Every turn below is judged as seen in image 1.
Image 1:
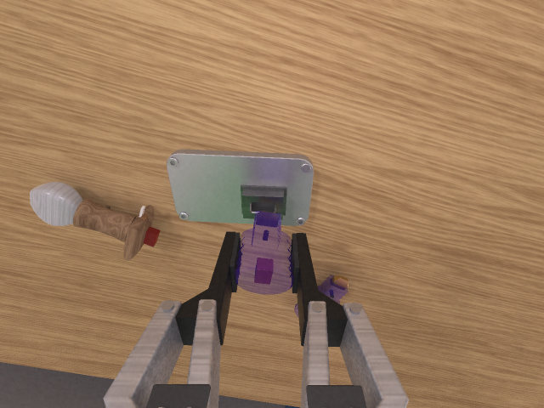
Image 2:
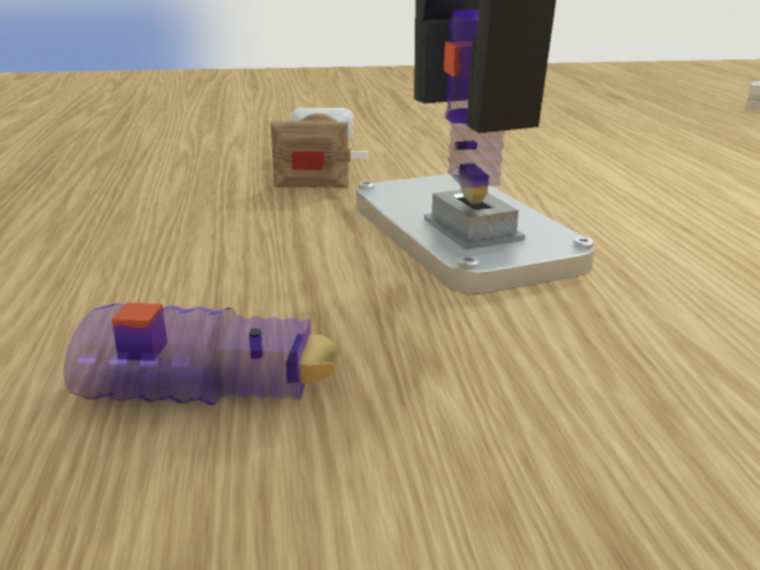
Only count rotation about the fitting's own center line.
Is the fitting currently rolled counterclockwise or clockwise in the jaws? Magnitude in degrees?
8° clockwise
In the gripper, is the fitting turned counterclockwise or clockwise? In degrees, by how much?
8° clockwise
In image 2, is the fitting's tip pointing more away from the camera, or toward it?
away
